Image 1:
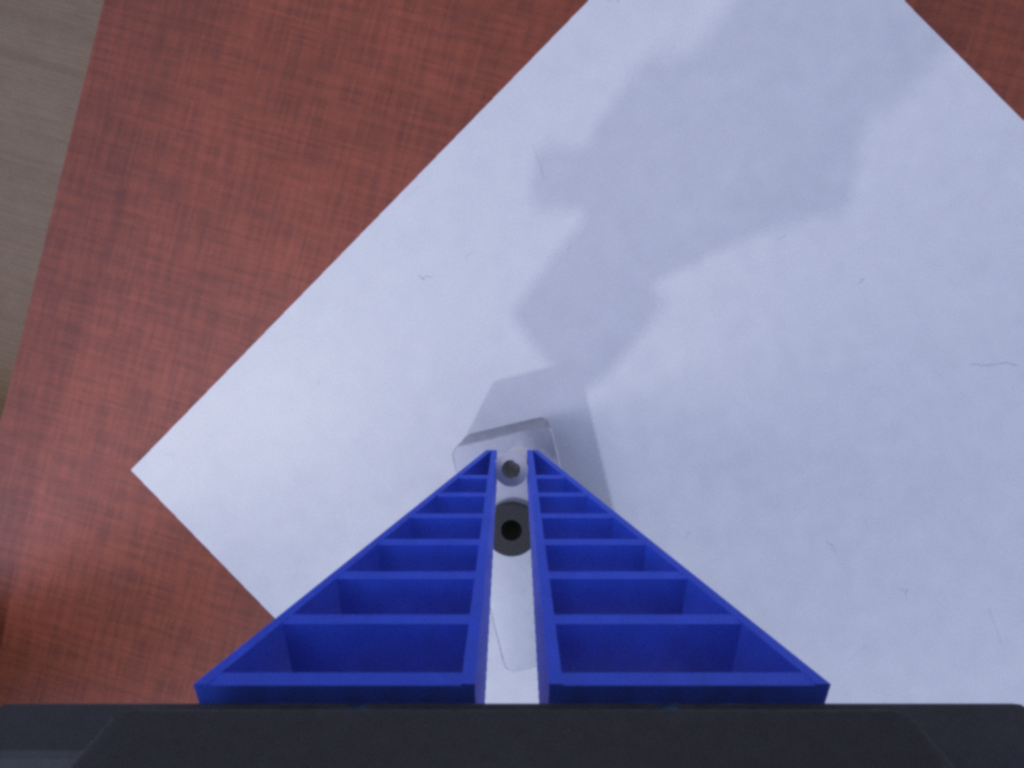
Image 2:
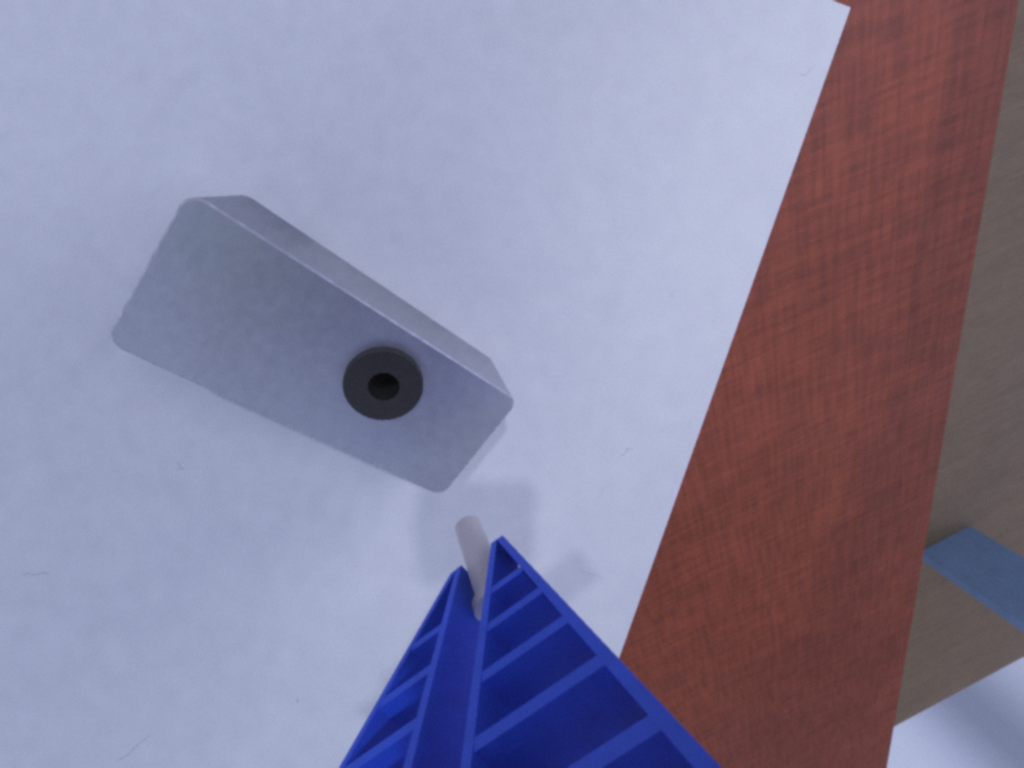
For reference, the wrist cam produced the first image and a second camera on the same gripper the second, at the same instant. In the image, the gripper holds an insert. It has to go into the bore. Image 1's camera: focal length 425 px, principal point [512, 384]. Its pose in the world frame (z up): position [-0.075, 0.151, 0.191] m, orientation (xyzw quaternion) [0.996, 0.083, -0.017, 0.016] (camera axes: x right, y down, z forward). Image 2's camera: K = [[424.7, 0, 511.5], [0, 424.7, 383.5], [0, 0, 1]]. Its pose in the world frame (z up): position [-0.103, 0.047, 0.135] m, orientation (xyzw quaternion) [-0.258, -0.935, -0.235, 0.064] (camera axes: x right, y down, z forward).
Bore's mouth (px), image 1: [511, 530]
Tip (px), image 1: [519, 456]
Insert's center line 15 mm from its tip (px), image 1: [514, 463]
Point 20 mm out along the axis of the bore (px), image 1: [509, 551]
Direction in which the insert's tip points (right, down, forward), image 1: [0.11, 0.02, 0.99]
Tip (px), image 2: [468, 526]
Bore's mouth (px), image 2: [383, 386]
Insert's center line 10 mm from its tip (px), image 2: [478, 554]
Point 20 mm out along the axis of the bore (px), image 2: [381, 421]
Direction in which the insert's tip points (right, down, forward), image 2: [-0.33, -0.39, 0.86]
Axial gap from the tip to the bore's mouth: 27.0 mm
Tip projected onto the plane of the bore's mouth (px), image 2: [455, 467]
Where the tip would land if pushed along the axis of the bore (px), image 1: [520, 443]

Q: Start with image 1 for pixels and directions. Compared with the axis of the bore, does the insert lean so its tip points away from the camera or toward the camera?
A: Away

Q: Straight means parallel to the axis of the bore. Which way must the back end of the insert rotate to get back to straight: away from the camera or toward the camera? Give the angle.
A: Away from the camera, 2.6°

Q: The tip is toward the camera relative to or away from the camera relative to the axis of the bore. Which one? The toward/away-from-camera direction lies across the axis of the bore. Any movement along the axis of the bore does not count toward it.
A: Toward

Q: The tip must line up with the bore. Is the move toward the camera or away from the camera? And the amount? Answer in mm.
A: 35.7 mm away
